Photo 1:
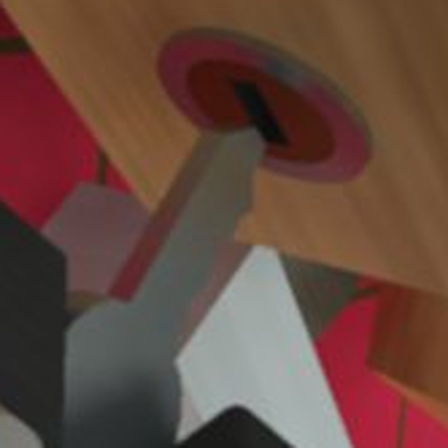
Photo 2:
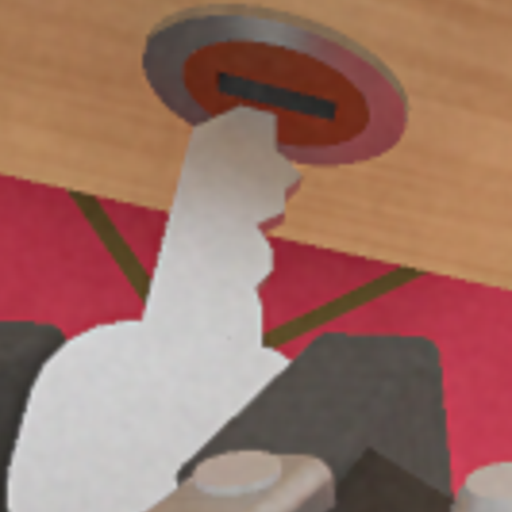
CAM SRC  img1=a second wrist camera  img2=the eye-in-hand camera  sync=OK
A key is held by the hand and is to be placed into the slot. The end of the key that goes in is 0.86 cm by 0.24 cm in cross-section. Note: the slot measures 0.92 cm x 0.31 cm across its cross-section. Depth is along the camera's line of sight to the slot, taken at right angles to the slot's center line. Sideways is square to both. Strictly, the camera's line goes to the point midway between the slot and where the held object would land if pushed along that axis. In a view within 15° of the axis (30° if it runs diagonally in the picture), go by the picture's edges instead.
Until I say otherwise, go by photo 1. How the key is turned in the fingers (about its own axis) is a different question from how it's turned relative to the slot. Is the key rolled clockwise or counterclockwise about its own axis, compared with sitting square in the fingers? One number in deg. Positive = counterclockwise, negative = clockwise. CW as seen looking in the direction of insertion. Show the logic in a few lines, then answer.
Across its tip, its midline runs from (237, 131) to (261, 136)
Square in the fingers, that would run from (240, 135) to (257, 133)
So it's rolled about 25° clockwise
=> -25
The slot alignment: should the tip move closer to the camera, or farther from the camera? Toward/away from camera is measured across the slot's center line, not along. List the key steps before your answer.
Photo 1: tip at (249, 134), slot at (259, 112)
Photo 2: tip at (257, 118), slot at (277, 96)
Let g be the gap along the axis, d the offset away from photo 1's camera, and s the offset to the right in photo 1
s ≈ 0.2 mm
In photo 1 it looks 2.1 mm out along the axis: 0.89 g + 0.45 d = 2.1
In photo 2 it looks -1.1 mm across the axis (right is positive): 0.83 d + 0.56 s = -1.1
Solving: g = 3.1 mm, d = -1.5 mm
=> Farther
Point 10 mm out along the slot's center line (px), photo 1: (207, 204)
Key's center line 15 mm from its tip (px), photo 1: (167, 278)
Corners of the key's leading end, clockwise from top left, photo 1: (232, 122), (255, 127), (266, 145), (242, 140)
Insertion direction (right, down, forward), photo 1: [0.50, -0.74, 0.45]
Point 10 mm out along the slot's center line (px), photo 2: (252, 202)
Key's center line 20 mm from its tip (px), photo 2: (203, 344)
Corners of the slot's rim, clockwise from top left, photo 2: (218, 70), (337, 101), (333, 121), (216, 91)
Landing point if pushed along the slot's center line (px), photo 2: (265, 86)
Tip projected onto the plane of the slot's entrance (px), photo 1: (264, 107)
